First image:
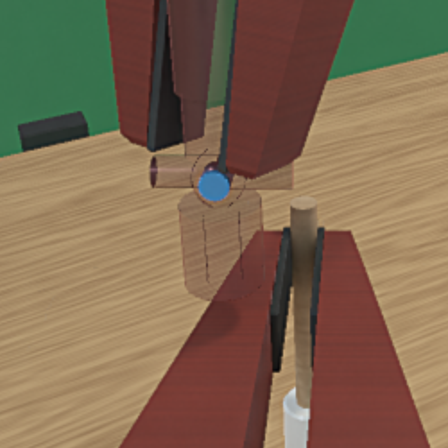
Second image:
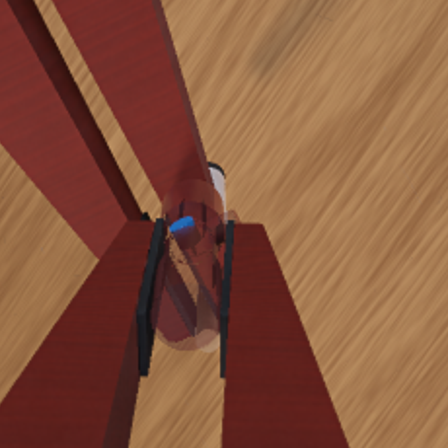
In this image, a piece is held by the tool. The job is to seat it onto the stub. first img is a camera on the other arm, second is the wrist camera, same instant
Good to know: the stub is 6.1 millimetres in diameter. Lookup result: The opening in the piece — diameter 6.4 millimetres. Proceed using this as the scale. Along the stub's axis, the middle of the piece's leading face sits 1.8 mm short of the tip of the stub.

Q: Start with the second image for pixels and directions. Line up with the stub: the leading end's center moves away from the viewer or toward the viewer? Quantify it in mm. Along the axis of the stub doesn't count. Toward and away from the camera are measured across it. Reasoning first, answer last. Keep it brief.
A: The second image: leading end at (192, 208), stub at (208, 340)
The first image: leading end at (225, 279), stub at (303, 202)
Let g be the gap along the axis, d the offset away from the second image's camera, and s the offset to the right in the second image
s ≈ -4.4 mm
In the second image it looks -29.7 mm out along the axis: 0.47 g + 0.88 d + 0.02 s = -29.7
In the first image it looks -13.3 mm out along the axis: 0.88 g + 0.4 d + 0.25 s = -13.3
Solving: g = 1.9 mm, d = -34.7 mm
So: 34.7 mm away
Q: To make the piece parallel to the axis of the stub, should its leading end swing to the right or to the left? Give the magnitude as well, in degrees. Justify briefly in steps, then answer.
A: Leading end at (192, 208)
50 mm back along its center line: (187, 304)
If it were straight, that would be at (187, 304)
The difference has a component of 0.0 px to the left
At about 5.52 px/mm, that's 0.0 / 5.52 = 0.0 mm
Its back end leans asin(0.0 / 50) = 0° that way
So: 0°
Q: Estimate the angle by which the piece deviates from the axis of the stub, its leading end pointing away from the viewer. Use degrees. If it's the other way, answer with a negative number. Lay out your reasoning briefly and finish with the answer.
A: If it were straight, the piece would be seen about 20° from end-on
It's seen about 20° from end-on
Its back end leans 20 - 20 = 0°
So: 0
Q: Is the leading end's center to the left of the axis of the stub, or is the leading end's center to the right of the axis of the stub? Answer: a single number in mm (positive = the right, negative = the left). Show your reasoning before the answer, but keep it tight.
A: Leading end at (192, 208), stub at (208, 340)
Gap along the axis ≈ 1.8 mm
Pushed straight on, it lands at (192, 205)
Its miss has a component of 18.3 px to the left
Scale that way ≈ 4.15 px/mm
Offset = 18.3 / 4.15 = 4.4 mm
So: -4.4
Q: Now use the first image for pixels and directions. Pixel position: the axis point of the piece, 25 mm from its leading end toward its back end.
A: (217, 154)
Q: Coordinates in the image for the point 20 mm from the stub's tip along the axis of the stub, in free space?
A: (301, 118)
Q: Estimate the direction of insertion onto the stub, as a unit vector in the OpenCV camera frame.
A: [0.00, 0.94, 0.33]
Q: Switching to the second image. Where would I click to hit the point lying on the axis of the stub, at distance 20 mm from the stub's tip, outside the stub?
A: (208, 385)
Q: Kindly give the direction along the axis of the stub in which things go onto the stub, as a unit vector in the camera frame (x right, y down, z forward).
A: [-0.03, -0.16, 0.99]
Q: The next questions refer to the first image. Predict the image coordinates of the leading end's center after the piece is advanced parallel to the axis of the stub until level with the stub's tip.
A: (225, 287)
